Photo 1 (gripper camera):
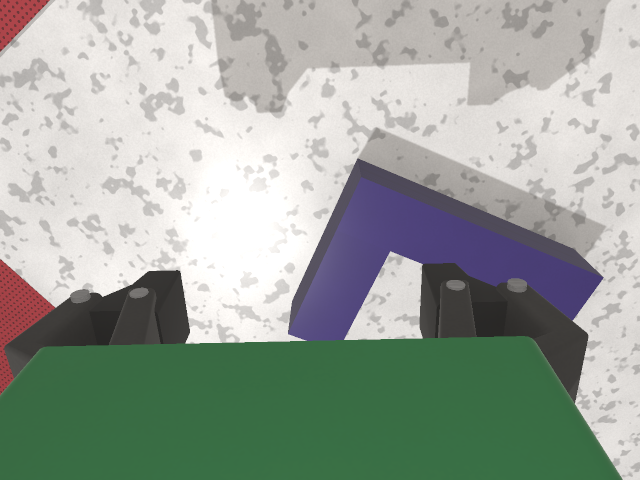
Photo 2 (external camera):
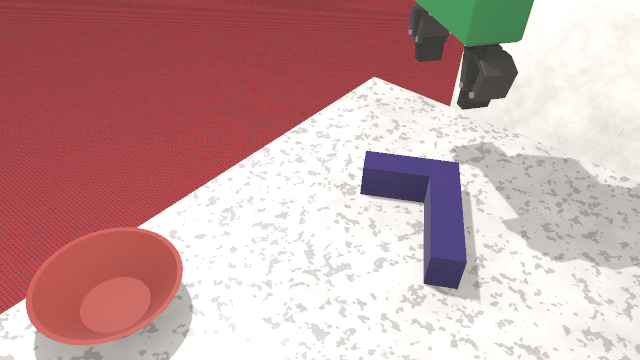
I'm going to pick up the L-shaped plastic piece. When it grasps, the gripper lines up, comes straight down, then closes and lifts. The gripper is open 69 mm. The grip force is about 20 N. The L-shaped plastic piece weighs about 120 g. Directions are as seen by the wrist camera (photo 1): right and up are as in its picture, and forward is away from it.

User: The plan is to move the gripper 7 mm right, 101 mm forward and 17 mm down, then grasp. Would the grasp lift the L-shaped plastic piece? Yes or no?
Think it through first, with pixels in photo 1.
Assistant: Open fingertips: (252, 312) and (393, 309)
Their height above the table: 16 mm
Way in: clear.
The fingers overlap it by 14 mm from their tips.
Width at the pads: 34 mm
Once gripped, the pads press on it head-on.
Weight: about 120 g
Center of mass: (421, 253), 55 mm horizontally from the middle of where it's gripped
The pads can hold that.
Answer: Yes

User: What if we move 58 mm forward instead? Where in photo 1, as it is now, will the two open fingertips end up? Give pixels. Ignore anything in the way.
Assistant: (222, 285) and (392, 281)

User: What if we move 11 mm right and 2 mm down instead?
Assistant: (222, 310) and (457, 304)

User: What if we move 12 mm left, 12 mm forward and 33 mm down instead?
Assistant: (157, 402) and (374, 398)

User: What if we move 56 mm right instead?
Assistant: (375, 302) and (613, 297)
